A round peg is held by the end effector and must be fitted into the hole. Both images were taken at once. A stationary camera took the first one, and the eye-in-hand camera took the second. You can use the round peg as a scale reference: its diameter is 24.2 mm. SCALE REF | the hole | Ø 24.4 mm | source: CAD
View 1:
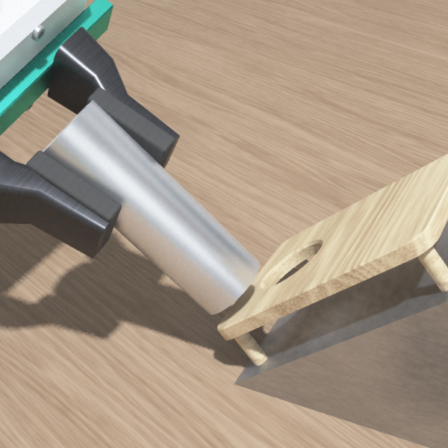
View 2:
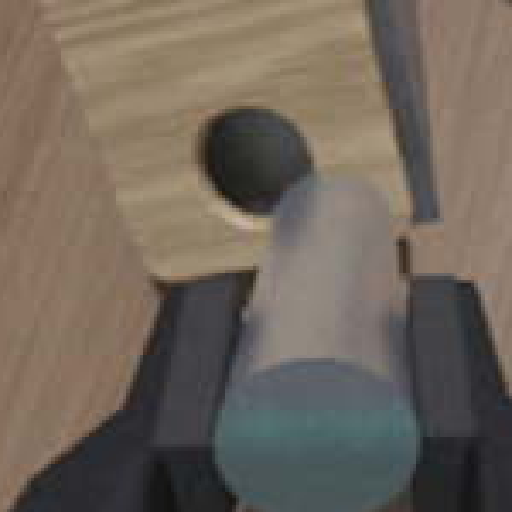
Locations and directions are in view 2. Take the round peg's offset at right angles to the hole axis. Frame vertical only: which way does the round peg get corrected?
Toward the top
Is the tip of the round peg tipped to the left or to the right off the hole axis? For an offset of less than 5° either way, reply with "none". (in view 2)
Left
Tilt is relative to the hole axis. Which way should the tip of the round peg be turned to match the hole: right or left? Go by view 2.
Right
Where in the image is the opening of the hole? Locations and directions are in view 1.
(291, 263)
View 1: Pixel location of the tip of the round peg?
(233, 286)
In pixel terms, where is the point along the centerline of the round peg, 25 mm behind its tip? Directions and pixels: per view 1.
(179, 236)
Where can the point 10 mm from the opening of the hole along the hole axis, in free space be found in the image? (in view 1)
(273, 240)
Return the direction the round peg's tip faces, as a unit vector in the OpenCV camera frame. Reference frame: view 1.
[0.68, 0.66, 0.32]
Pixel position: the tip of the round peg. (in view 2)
(334, 229)
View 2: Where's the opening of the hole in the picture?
(253, 169)
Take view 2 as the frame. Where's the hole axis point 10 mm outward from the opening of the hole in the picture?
(238, 184)
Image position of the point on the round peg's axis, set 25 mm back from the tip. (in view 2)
(330, 280)
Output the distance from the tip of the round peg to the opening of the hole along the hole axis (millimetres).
6.6
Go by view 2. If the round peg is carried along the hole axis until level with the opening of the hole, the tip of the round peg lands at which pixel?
(340, 218)
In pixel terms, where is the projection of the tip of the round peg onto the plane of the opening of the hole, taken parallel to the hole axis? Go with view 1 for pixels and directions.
(245, 301)
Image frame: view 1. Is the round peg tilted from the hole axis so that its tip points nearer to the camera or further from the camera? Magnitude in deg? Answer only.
6.4° further
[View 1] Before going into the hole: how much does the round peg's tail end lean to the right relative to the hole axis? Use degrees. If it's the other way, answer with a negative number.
-7.9
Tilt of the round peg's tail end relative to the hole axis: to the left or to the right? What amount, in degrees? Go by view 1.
7.9° left
